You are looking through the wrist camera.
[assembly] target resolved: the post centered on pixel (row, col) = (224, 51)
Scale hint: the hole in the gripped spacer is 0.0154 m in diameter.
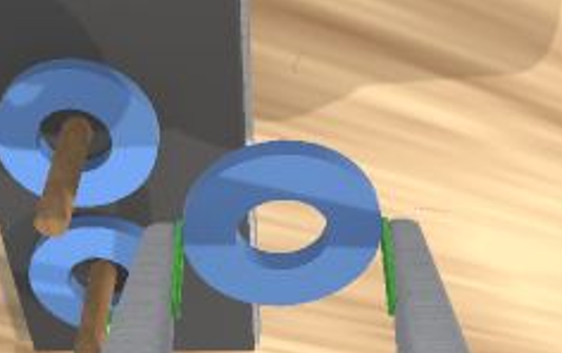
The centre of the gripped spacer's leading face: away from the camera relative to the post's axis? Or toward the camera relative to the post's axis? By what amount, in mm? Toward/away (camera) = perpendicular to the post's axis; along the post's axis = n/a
Toward, 10 mm
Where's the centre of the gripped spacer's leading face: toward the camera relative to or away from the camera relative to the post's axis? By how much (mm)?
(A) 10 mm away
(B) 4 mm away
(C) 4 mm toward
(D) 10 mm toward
D
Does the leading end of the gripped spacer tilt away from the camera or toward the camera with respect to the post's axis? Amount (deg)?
0°
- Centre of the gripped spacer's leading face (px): (281, 219)
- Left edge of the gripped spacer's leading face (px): (183, 209)
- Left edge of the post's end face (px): (34, 222)
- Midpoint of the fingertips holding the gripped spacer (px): (282, 229)
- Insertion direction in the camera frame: [0.00, -0.63, 0.78]
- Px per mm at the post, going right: 5.6
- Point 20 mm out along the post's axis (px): (29, 307)
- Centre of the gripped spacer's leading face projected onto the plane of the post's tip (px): (281, 212)
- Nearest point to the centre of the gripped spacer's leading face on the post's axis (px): (49, 231)
